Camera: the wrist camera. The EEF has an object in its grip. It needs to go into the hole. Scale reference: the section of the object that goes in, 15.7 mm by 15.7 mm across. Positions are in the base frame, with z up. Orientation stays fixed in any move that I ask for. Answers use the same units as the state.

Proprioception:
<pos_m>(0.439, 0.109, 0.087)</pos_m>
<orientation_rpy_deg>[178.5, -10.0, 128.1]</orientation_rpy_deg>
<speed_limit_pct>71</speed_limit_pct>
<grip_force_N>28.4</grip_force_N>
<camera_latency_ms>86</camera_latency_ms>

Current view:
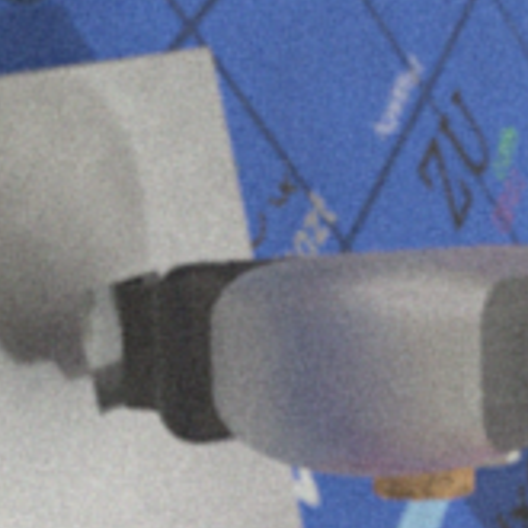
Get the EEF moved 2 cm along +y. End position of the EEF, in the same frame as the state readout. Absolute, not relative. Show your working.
Now at (0.439, 0.109, 0.087)
Move by (0.000, 0.020, 0.000)
x: 0.439 + 0.000 = 0.439
y: 0.109 + 0.020 = 0.129
z: 0.087 + 0.000 = 0.087
So: (0.439, 0.129, 0.087)
